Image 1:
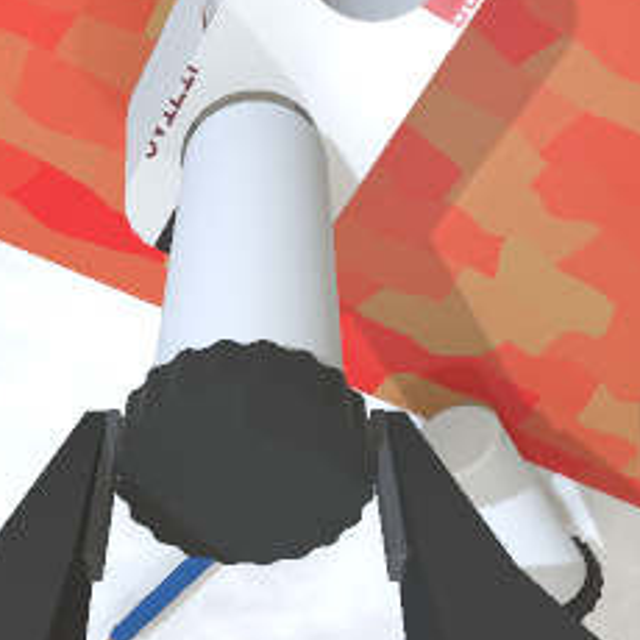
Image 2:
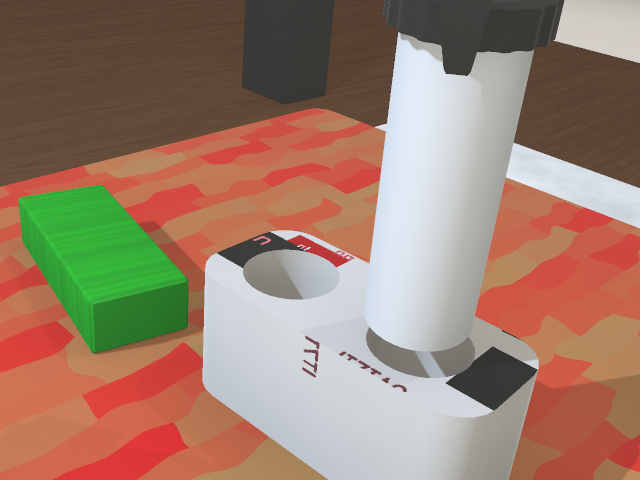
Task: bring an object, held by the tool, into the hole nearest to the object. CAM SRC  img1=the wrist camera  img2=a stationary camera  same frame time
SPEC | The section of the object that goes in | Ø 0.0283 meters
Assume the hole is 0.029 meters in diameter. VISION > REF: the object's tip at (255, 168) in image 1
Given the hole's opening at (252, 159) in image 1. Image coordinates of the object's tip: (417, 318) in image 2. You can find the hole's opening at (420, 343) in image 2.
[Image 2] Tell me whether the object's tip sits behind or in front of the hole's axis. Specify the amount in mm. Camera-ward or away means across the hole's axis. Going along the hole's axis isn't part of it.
Behind, 0.2 mm

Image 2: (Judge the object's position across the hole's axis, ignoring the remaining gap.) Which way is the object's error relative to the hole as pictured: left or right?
Left

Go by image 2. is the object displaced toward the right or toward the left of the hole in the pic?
toward the left

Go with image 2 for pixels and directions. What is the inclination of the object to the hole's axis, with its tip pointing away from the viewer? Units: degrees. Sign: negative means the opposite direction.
+6

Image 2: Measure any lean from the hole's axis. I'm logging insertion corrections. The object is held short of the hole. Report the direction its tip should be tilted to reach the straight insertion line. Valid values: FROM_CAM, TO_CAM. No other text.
TO_CAM
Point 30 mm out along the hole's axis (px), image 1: (264, 238)
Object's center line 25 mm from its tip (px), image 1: (253, 236)
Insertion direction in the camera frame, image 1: [-0.07, -0.68, 0.73]
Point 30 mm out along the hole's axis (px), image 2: (438, 243)
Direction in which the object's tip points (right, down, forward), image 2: [-0.07, 0.84, 0.54]
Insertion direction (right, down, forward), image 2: [-0.09, 0.89, 0.45]
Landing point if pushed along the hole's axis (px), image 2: (413, 341)
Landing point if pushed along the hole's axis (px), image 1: (253, 150)
